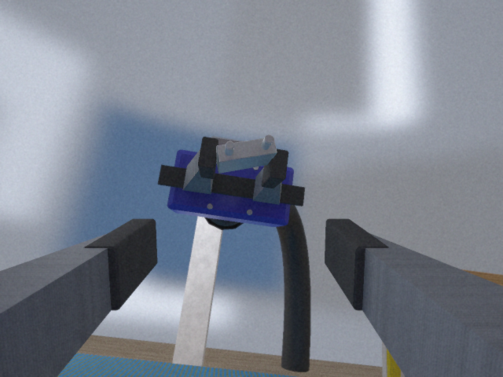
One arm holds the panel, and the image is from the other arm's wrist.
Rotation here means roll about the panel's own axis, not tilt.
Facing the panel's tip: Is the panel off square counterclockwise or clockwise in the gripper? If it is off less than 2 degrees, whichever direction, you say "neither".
Counterclockwise
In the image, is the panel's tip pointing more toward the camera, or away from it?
Toward
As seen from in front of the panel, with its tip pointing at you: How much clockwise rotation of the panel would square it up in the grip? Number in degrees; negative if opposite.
+19
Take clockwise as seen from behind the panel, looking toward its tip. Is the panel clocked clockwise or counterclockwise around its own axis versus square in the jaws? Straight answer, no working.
Clockwise
